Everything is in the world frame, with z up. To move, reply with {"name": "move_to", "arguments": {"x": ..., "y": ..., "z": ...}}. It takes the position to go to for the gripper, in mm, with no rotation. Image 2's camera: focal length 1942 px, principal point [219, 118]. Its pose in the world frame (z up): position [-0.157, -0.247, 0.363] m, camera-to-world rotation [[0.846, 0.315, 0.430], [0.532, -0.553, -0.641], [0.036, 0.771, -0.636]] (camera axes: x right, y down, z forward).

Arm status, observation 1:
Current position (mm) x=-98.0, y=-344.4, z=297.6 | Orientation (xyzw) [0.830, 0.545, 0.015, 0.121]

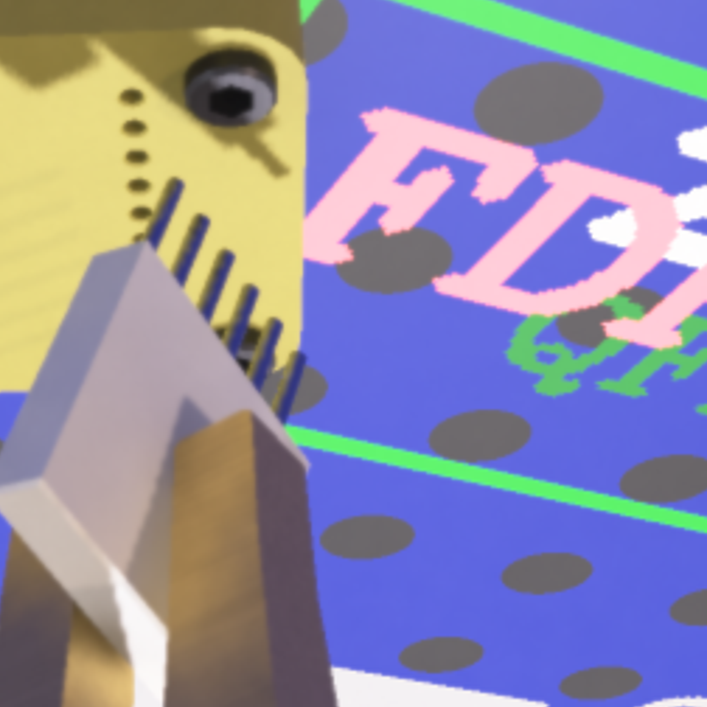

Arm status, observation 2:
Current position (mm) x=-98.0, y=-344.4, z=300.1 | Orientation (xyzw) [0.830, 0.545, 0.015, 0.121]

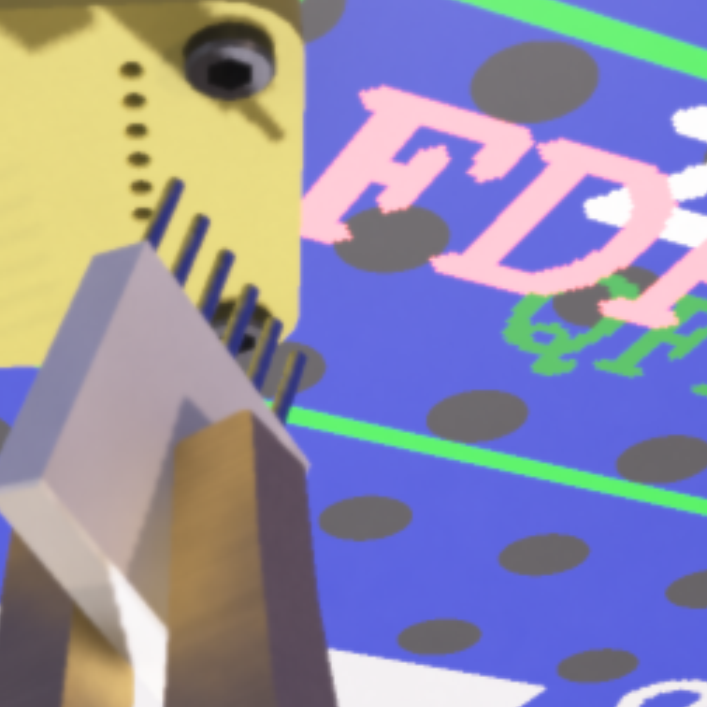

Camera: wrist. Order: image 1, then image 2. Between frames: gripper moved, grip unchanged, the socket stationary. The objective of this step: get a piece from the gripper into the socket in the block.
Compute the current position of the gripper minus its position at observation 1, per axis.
x=0.0, y=0.0, z=2.5
